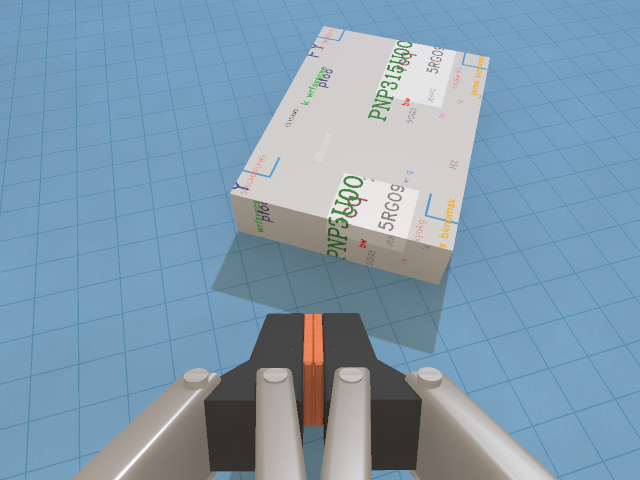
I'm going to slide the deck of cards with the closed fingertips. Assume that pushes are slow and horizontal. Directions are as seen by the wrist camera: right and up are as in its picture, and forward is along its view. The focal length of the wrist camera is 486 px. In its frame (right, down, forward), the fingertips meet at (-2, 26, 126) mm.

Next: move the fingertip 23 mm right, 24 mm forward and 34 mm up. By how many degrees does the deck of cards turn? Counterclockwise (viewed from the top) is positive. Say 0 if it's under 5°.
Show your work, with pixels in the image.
The push goes from (313, 342) to (387, 216).
In the image, it goes mostly up.
The center of mass is at (373, 137).
The push's line passes right of the center of mass.
Pushing up, right of the center of mass, turns it counterclockwise.
Answer: 13

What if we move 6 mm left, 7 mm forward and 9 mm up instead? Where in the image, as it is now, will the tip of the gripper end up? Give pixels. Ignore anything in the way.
(291, 304)
